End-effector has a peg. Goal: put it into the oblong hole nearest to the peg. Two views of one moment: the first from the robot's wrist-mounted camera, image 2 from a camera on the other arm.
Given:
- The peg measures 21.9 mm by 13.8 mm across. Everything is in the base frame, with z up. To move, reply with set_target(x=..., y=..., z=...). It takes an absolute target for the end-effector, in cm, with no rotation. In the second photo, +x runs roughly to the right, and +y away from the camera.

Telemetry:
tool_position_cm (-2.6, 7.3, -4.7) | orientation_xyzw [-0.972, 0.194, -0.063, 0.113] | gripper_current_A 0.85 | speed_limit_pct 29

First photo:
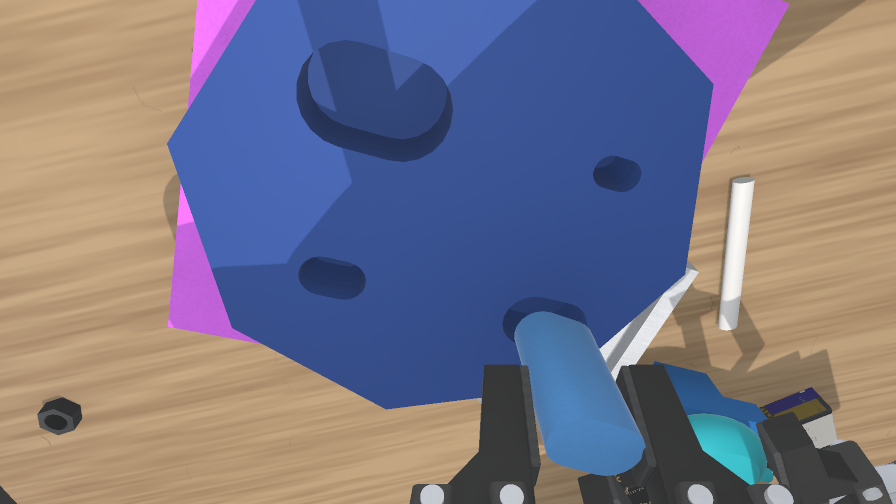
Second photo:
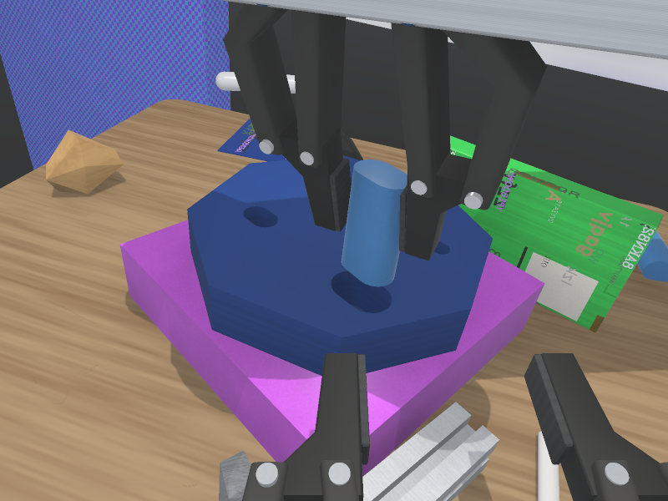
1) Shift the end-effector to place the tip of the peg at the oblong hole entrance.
set_target(x=-2.7, y=7.1, z=-5.6)
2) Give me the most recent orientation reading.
[-0.972, 0.194, -0.063, 0.113]
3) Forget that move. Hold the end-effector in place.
set_target(x=-2.6, y=7.3, z=-4.7)
